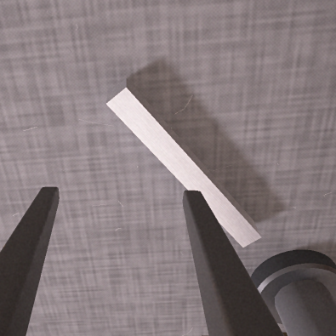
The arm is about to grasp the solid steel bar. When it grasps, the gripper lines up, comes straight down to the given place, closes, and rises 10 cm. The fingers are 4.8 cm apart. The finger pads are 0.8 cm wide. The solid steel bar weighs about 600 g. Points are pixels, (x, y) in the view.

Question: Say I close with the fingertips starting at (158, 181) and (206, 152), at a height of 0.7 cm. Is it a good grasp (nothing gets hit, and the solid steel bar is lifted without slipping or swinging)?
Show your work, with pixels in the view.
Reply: Way in: clear.
The fingers overlap it by 1.5 cm from their tips.
Width at the pads: 1.9 cm
Once gripped, the pads press on it head-on.
Weight: about 600 g
Center of mass: (189, 169), 0.3 cm horizontally from the middle of where it's gripped
The pads can hold that.
Answer: Yes.
